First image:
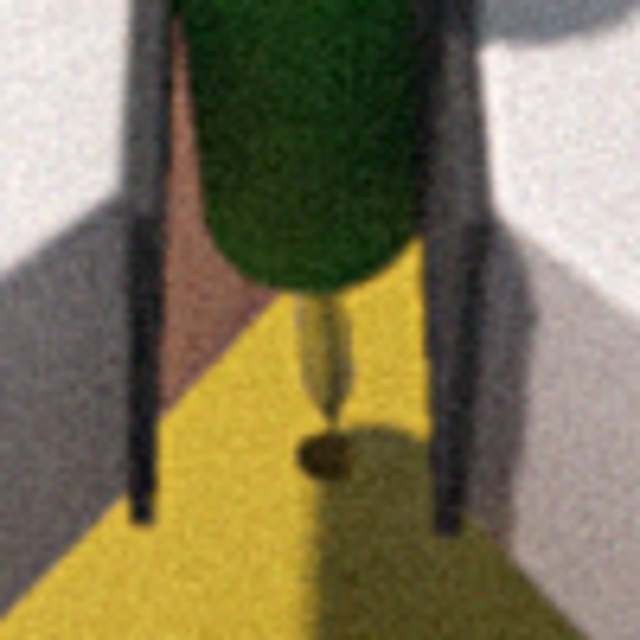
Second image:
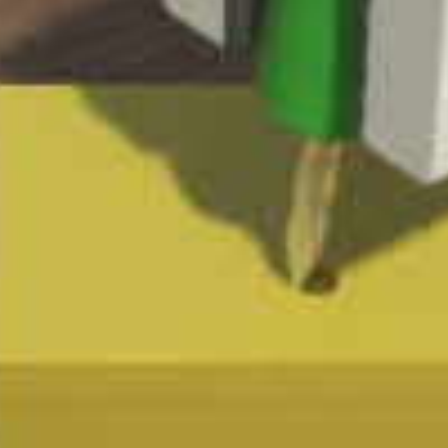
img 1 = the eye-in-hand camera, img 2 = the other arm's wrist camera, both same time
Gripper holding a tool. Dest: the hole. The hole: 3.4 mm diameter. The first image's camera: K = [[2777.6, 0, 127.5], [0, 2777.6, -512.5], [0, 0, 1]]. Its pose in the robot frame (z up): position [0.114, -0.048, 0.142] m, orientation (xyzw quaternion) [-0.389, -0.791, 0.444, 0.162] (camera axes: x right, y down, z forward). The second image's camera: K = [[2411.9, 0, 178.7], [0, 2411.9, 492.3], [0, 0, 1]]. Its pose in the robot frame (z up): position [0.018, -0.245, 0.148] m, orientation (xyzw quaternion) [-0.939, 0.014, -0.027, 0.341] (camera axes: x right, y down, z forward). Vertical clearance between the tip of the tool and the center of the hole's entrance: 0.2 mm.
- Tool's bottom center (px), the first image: [331, 425]
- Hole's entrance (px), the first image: [325, 456]
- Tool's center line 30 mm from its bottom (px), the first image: [301, 65]
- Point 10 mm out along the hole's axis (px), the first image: [315, 335]
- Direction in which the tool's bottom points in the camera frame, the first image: [0.09, 0.79, 0.61]
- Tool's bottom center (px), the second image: [296, 287]
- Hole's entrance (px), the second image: [316, 281]
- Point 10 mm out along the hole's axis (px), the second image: [328, 187]
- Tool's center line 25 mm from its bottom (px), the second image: [342, 28]
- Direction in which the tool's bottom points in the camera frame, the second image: [-0.10, 0.67, 0.73]
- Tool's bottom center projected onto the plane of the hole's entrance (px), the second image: [296, 288]
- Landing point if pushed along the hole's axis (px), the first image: [331, 427]

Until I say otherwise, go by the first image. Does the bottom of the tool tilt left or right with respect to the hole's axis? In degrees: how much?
Right, 0.3°

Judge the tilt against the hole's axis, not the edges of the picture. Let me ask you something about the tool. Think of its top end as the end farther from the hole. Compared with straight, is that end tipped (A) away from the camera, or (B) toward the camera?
B

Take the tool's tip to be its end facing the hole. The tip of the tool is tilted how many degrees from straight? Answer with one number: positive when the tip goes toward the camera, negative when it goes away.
-4.1°

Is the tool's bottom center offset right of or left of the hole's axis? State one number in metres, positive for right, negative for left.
0.0005

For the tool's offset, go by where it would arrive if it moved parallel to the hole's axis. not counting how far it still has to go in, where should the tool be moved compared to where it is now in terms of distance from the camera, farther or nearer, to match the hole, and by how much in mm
nearer, 1.8 mm

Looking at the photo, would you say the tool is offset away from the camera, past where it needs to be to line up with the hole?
Yes

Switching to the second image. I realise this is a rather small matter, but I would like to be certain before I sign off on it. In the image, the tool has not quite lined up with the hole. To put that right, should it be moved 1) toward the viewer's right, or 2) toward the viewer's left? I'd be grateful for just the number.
1

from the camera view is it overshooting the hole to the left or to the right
to the left
